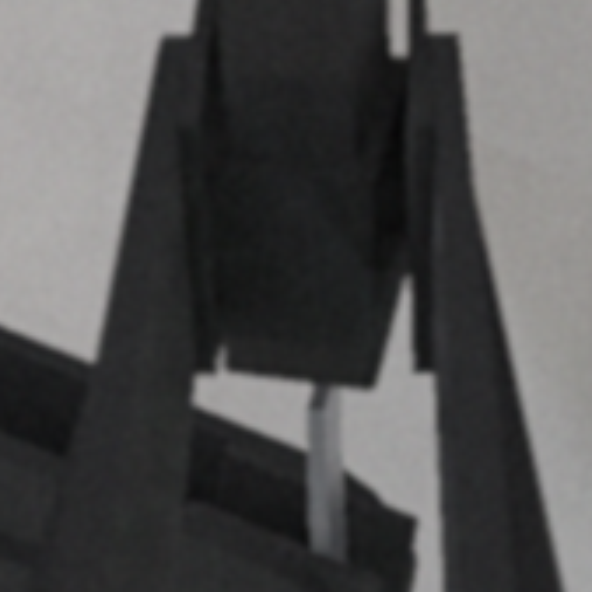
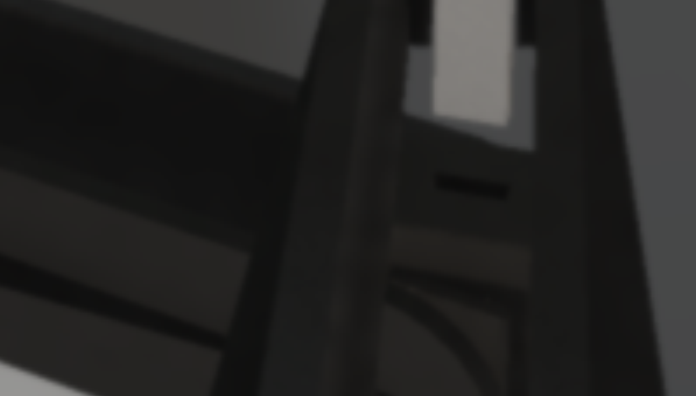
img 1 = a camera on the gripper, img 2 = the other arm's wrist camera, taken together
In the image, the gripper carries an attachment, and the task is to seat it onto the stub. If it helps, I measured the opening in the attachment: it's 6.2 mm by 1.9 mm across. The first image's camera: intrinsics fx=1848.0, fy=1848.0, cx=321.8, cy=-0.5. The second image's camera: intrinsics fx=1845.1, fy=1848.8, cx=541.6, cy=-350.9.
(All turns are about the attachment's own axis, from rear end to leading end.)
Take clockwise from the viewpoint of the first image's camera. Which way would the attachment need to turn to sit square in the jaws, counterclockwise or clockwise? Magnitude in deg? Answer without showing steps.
11° counterclockwise
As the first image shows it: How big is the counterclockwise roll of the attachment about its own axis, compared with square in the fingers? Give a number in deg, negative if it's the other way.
-11
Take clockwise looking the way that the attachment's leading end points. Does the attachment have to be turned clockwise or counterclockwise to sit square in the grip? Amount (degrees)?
11° counterclockwise
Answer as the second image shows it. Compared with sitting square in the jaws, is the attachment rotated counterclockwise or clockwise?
Counterclockwise
